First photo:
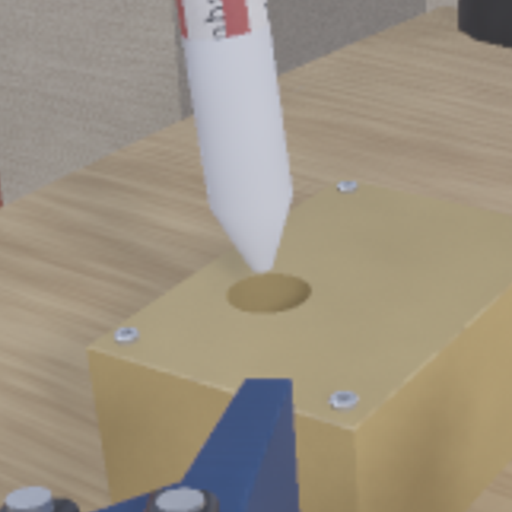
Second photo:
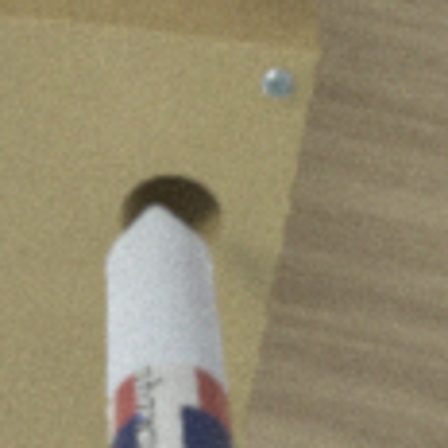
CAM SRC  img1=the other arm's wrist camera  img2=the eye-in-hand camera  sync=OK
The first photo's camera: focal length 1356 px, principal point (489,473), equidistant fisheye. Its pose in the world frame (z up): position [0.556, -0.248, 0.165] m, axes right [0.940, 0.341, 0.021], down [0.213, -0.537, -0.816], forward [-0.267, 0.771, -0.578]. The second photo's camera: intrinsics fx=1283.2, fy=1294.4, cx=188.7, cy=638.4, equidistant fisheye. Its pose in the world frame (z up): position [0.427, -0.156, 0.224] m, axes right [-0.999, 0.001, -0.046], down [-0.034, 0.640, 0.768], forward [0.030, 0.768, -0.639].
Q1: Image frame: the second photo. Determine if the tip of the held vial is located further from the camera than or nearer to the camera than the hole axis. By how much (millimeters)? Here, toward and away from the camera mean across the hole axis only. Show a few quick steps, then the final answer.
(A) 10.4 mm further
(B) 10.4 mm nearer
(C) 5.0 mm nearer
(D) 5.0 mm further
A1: The second photo: tip at (155,217), hole at (171,218)
The first photo: tip at (262,267), hole at (268,293)
Let g be the gap along the axis, d the offset away from the second photo's camera, and s the offset to the right in the second photo
s ≈ -2.5 mm
In the second photo it looks 0.1 mm out along the axis: 0.53 g + 0.85 d + 0.01 s = 0.1
In the first photo it looks 4.8 mm out along the axis: 0.89 g + 0.37 d + 0.27 s = 4.8
Solving: g = 8.2 mm, d = -5.0 mm
Answer: C

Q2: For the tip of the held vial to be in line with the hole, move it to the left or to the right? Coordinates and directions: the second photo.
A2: Right

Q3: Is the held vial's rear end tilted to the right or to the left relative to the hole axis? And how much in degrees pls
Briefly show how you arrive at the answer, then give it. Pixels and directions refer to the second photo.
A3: Tip at (155,217)
50 mm back along its center line: (170,427)
If it were straight, that would be at (130,425)
The difference has a component of 40.5 px to the right
At about 7.89 px/mm, that's 40.5 / 7.89 = 5.1 mm
Its rear end leans asin(5.1 / 50) = 6° that way, so its tip points to the left
Answer: Right, 6°
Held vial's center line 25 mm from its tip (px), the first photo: (242,142)
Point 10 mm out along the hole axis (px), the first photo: (265,246)
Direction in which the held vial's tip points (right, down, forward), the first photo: [0.07, 0.84, 0.54]
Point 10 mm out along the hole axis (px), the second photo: (168,251)
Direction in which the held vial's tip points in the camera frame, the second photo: [-0.06, -0.77, 0.63]
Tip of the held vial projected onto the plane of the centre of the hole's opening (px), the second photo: (159,190)
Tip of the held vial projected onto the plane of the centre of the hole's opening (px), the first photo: (264,306)
